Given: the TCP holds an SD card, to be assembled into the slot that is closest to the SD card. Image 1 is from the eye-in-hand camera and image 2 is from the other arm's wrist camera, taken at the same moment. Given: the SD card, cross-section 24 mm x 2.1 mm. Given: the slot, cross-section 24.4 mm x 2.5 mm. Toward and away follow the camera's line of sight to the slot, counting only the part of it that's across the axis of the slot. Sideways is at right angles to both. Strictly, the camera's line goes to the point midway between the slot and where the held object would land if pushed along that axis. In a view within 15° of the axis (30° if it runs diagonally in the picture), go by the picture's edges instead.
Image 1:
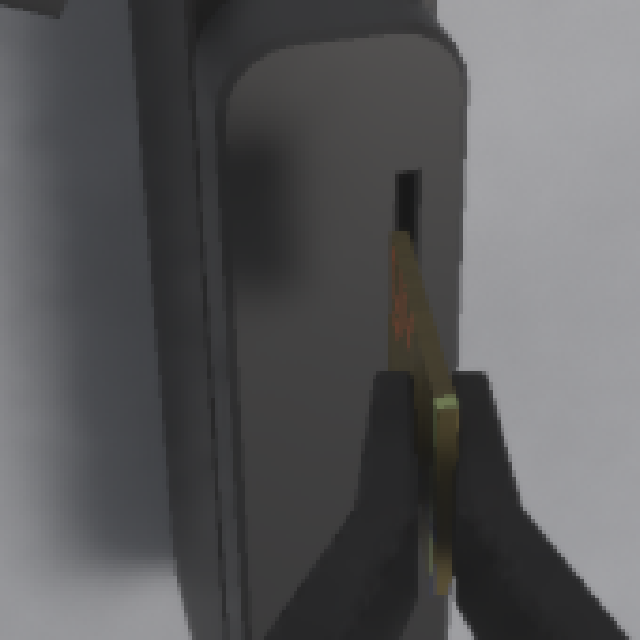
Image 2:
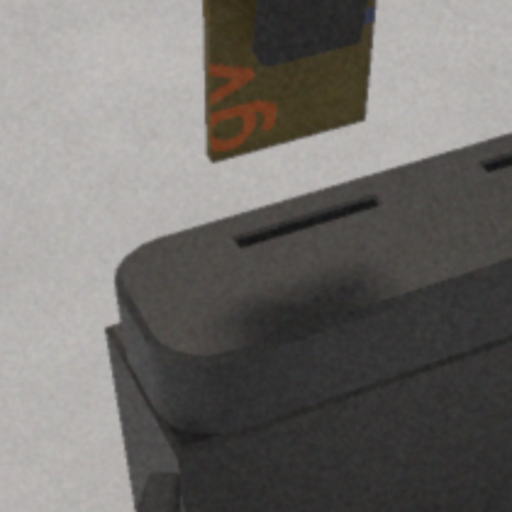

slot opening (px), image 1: (406, 256)
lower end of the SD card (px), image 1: (397, 318)
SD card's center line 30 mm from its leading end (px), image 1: (441, 493)
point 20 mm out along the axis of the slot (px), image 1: (454, 345)
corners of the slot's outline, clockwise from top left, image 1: (398, 175), (417, 172), (414, 332), (396, 335)
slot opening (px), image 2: (308, 220)
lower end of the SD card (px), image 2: (287, 138)
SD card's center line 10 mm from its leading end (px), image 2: (289, 81)
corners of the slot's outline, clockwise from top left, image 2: (234, 237), (373, 195), (380, 203), (241, 246)
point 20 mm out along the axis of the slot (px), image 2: (305, 111)
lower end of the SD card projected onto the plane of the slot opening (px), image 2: (291, 259)
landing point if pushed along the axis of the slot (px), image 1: (348, 221)
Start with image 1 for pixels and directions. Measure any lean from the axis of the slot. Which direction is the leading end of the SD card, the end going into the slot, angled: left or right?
right
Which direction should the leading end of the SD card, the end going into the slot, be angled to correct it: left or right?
left
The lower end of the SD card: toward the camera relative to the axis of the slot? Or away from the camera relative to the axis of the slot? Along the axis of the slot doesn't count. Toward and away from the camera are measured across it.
toward
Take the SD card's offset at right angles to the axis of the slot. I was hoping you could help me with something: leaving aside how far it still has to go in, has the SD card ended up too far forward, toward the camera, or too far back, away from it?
forward
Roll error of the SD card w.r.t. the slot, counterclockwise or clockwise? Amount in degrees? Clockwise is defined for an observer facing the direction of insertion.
0.0°
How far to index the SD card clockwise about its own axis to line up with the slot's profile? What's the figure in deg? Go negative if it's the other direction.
0.0
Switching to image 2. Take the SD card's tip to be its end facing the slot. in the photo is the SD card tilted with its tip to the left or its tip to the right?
left
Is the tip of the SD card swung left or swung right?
It's swung left.
